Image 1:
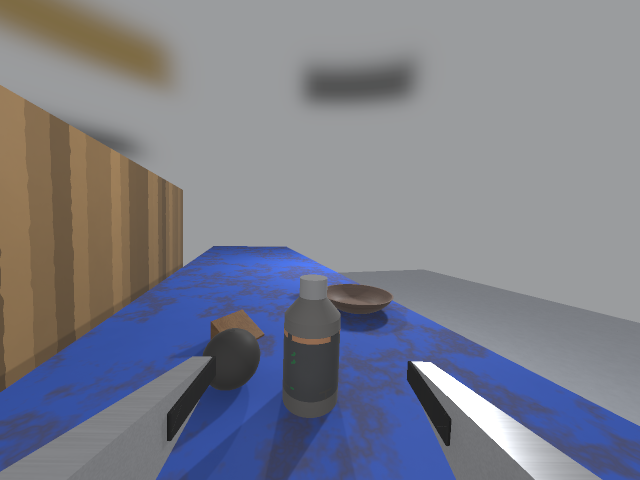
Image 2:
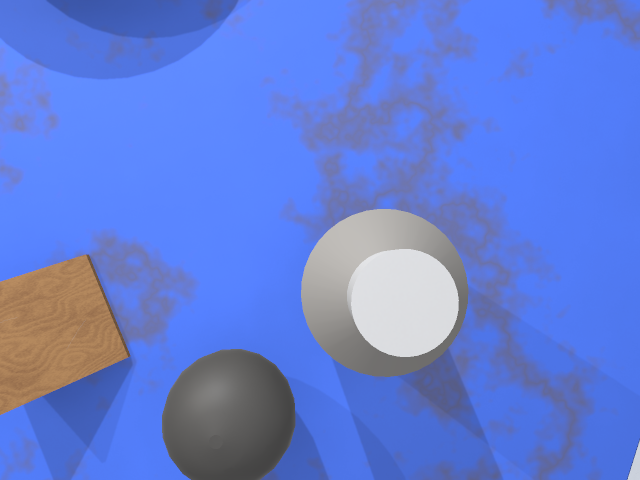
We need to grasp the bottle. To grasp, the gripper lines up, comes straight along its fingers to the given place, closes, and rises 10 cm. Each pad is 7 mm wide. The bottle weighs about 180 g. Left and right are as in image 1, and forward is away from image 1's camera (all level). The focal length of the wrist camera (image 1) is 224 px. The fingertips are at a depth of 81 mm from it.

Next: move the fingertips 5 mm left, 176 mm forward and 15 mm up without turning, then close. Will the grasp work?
No.
